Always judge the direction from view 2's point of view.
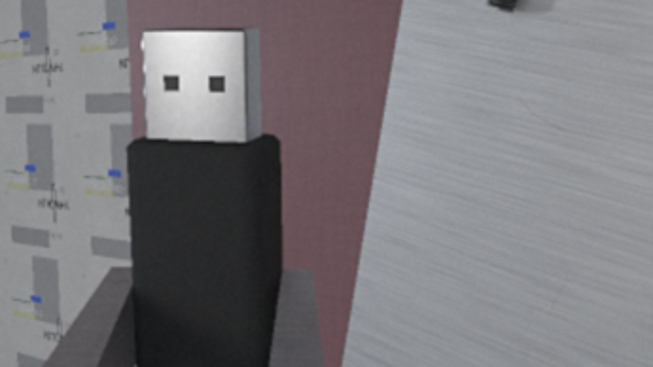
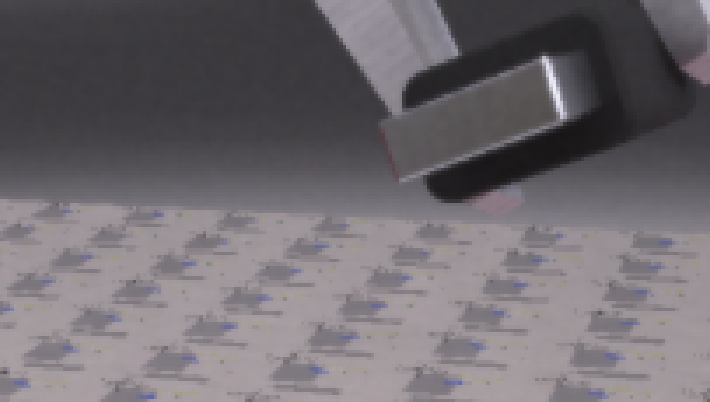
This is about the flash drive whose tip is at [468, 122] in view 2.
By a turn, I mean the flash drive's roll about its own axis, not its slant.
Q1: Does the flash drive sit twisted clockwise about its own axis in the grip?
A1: Yes
